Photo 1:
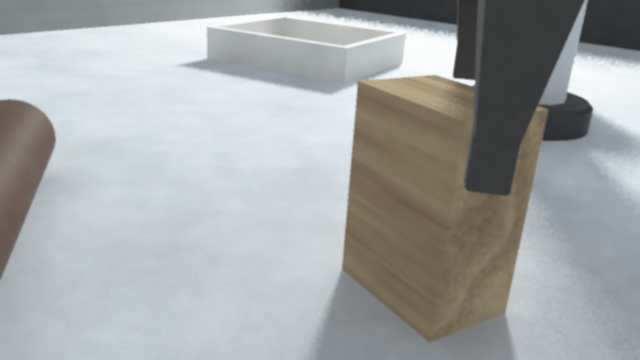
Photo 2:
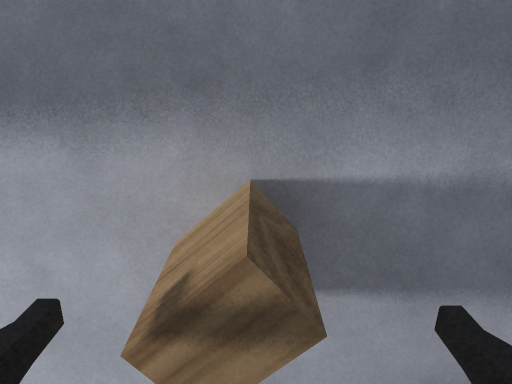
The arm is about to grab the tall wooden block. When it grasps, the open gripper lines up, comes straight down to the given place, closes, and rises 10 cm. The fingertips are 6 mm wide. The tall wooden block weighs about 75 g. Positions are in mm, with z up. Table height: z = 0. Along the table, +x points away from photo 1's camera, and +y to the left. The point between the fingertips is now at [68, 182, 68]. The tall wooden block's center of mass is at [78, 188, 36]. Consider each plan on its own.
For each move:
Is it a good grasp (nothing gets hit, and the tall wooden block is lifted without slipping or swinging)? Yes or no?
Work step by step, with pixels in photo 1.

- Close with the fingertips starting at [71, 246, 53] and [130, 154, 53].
Open fingertips: [260, 149] and [498, 114]
Their height above the table: 53 mm
Way in: clear.
The fingers overlap it by 20 mm from their tips.
Width at the pads: 34 mm
Once gripped, the pads press on it head-on.
Weight: about 75 g
Center of mass: [432, 198], 25 mm horizontally from the middle of where it's gripped
The pads can hold that.
Answer: Yes

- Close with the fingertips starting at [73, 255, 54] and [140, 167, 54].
Open fingertips: [233, 140] and [461, 103]
Their height above the table: 54 mm
Way in: clear.
Between the pads: nothing. They close 8 mm to the side of it.
Answer: No

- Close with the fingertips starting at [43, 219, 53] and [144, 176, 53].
Open fingertips: [351, 189] and [437, 103]
Their height above the table: 53 mm
Way in: clear.
The fingers overlap it by 20 mm from their tips.
They meet a corner or a slope.
That's too steep for friction to hold.
Answer: No
